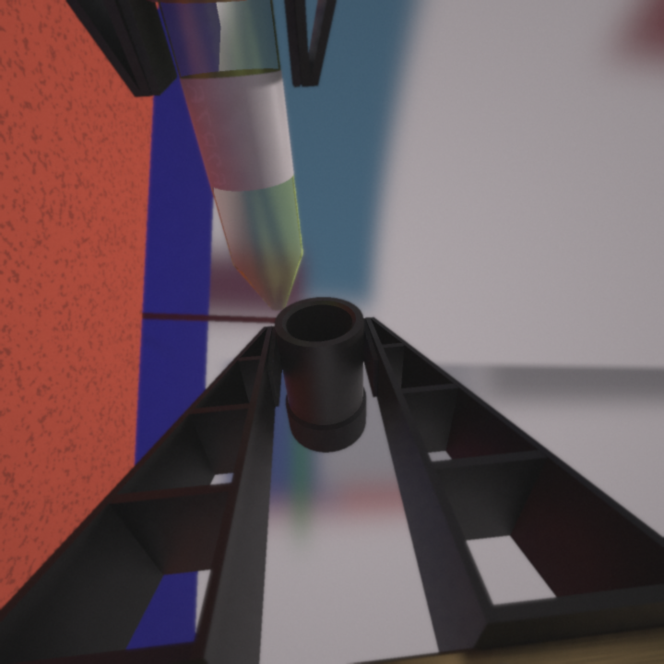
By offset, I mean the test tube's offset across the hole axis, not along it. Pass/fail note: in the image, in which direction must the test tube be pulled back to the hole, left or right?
Right

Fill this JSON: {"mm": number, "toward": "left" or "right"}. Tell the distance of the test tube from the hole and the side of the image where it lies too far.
{"mm": 14.2, "toward": "left"}

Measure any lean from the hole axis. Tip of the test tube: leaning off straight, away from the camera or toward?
Away

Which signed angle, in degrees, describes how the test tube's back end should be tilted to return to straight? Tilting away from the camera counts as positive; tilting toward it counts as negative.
+6°

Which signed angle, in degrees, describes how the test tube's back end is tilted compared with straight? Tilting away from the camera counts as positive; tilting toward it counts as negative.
-6°
